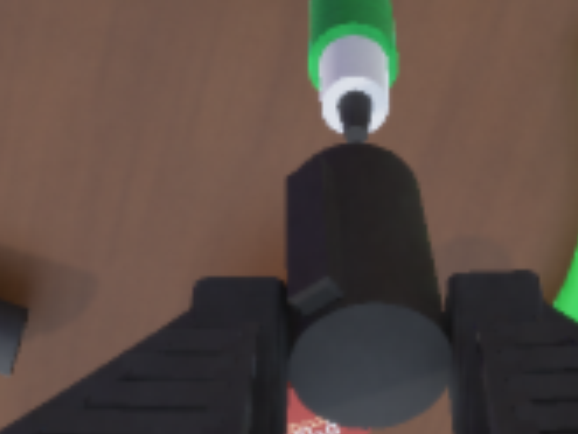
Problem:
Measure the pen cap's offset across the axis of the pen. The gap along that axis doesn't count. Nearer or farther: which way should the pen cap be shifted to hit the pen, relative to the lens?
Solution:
Nearer
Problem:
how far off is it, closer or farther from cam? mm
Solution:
farther, 1.4 mm
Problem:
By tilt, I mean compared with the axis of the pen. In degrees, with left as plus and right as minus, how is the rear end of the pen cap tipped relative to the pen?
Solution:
-2°
